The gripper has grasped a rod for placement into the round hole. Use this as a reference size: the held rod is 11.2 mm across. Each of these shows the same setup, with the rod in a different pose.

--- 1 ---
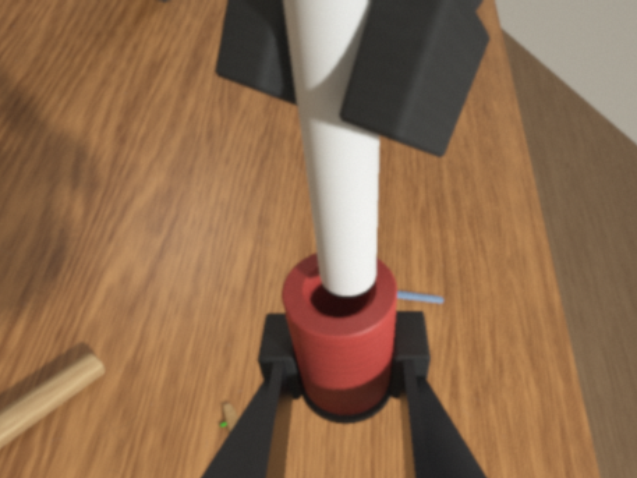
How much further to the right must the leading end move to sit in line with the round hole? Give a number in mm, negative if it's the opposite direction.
-1.9
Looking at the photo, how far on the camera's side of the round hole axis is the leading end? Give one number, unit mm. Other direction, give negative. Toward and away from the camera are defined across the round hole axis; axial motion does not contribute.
-2.3
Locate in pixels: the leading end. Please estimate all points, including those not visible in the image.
(347, 273)
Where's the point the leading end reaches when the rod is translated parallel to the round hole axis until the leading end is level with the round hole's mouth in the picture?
(348, 279)
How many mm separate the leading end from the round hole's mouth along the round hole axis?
1.7 mm

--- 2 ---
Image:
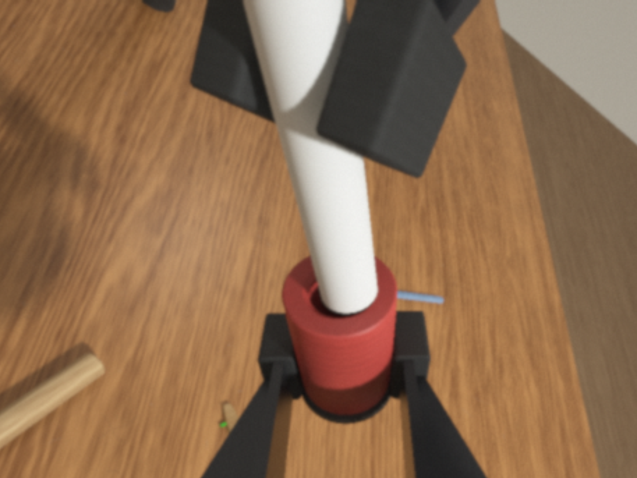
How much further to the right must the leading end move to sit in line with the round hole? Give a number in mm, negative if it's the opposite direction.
-1.9
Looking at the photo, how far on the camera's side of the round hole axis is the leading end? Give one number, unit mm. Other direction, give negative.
1.3
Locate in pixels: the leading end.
(348, 290)
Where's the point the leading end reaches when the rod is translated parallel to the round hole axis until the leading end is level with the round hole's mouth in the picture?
(349, 293)
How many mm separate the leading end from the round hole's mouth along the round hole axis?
0.7 mm

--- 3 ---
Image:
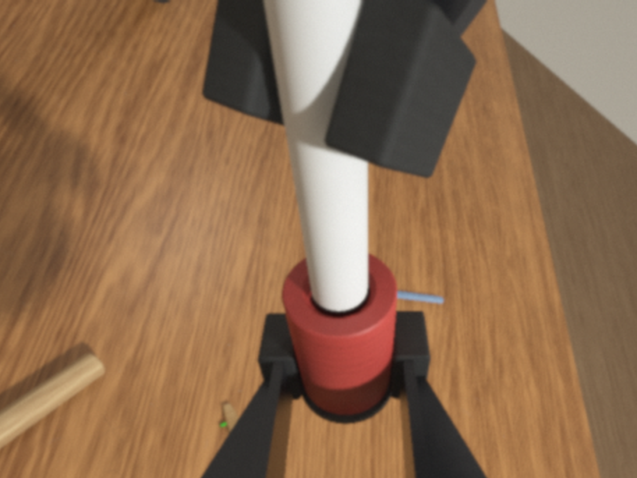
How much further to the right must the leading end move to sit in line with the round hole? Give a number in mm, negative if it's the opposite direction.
0.0
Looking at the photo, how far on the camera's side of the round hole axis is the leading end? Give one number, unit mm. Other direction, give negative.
0.0
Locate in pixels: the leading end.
(339, 288)
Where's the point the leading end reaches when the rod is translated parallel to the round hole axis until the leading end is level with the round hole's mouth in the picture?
(339, 288)
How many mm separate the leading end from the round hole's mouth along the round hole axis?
0.2 mm

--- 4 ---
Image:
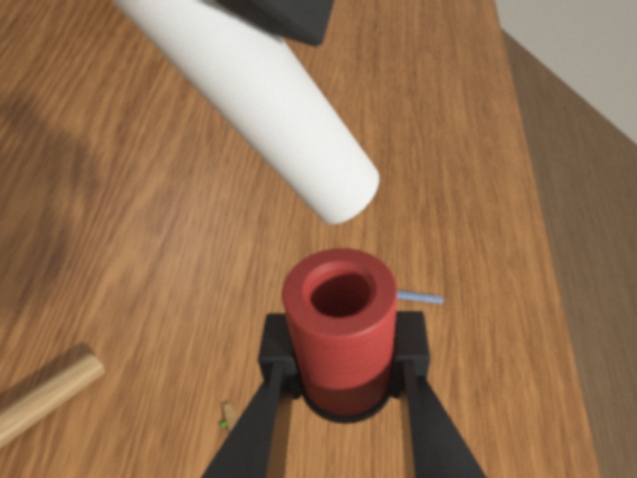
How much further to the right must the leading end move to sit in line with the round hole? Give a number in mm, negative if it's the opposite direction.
-2.4
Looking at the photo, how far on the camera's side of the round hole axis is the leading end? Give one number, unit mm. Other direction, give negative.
1.8
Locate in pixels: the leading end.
(346, 193)
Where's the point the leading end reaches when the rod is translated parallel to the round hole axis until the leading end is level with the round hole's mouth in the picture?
(351, 295)
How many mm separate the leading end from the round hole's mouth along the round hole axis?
25.0 mm

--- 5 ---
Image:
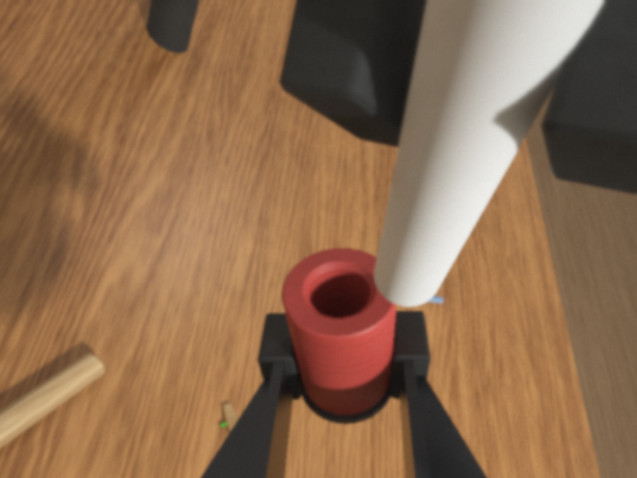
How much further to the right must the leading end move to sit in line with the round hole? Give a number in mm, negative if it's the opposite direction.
-12.4
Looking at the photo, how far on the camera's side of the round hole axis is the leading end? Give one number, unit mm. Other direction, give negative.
7.3
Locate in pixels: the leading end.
(407, 275)
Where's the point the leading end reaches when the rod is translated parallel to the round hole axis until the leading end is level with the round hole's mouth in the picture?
(402, 318)
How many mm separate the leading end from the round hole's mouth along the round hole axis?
12.6 mm

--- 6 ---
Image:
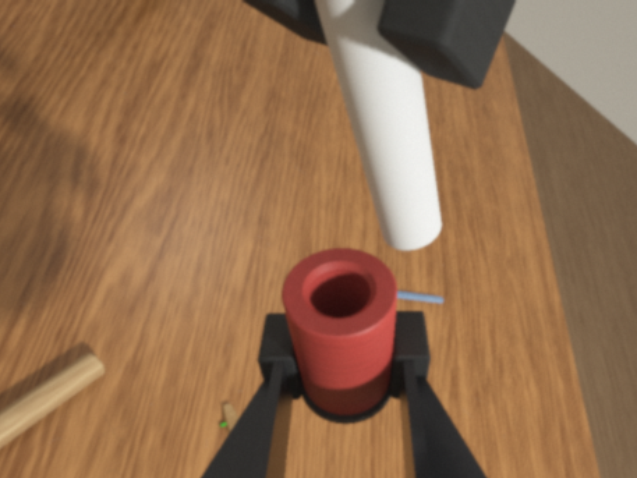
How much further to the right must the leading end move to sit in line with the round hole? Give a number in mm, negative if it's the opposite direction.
-13.8
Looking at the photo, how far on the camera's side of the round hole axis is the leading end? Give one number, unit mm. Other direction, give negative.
-7.0
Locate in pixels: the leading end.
(411, 228)
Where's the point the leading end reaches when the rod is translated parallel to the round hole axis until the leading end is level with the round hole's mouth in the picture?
(407, 263)
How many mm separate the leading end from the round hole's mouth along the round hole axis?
10.0 mm

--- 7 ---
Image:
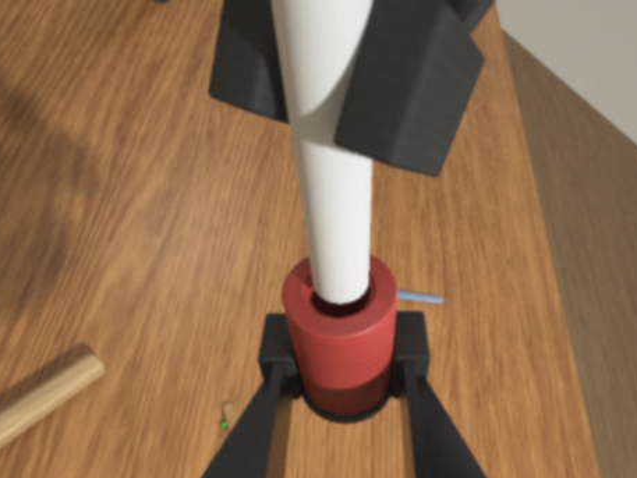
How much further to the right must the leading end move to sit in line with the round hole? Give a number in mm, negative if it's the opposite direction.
-0.4
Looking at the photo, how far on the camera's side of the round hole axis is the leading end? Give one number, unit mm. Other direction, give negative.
-1.8
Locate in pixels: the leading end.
(340, 280)
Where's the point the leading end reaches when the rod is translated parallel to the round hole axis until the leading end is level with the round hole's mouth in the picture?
(340, 281)
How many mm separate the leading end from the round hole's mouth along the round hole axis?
0.5 mm

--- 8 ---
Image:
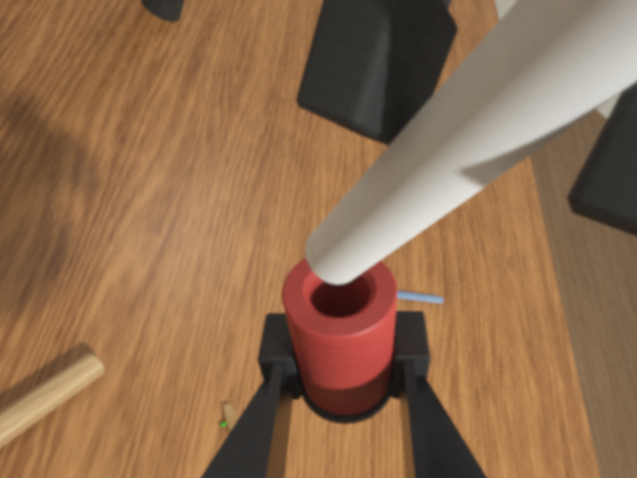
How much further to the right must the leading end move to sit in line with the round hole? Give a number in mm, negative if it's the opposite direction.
0.4
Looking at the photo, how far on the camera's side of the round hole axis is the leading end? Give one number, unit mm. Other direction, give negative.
0.0
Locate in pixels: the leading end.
(334, 254)
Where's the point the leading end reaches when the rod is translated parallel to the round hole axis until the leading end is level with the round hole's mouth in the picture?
(337, 289)
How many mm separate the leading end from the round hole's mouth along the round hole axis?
10.0 mm
